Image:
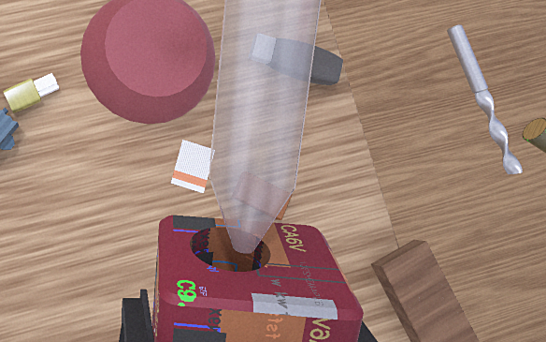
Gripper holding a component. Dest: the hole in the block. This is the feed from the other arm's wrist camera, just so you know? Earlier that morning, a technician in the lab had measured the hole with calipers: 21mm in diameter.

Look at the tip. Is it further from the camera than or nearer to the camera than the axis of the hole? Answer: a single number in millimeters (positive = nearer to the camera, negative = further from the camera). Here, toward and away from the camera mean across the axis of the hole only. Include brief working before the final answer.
Tip at (243,248), hole at (229,247)
Gap along the axis ≈ 5.8 mm
Pushed straight in, it lands at (240,268)
Its miss has a component of 18.5 px nearer to the camera
Scale that way ≈ 2.15 px/mm
Offset = 18.5 / 2.15 = 8.6 mm
=> +8.6

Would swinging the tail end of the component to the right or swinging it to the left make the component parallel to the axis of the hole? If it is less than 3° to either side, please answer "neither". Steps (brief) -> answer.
Tip at (243,248)
50 mm back along its center line: (266,45)
If it were straight, that would be at (269,47)
The difference has a component of 2.4 px to the left
At about 4.73 px/mm, that's 2.4 / 4.73 = 0.5 mm
Its tail end leans asin(0.5 / 50) = 1° that way, so its tip points to the right
=> neither

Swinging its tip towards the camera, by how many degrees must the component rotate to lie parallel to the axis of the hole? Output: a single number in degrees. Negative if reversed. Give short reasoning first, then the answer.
If it were straight, the component would be seen about 59° from end-on
It's seen about 63° from end-on
Its tail end leans 63 - 59 = 4° further from the camera, so its tip points nearer to the camera
=> -4

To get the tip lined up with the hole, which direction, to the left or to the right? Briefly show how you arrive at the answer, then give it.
Tip at (243,248), hole at (229,247)
Gap along the axis ≈ 5.8 mm
Pushed straight in, it lands at (240,268)
Its miss has a component of 13.7 px to the right
Scale that way ≈ 4.04 px/mm
Offset = 13.7 / 4.04 = 3.4 mm
=> Left

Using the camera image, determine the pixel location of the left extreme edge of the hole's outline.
(190,240)

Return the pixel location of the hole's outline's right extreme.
(270,255)

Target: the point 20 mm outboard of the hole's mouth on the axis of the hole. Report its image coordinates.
(237,179)
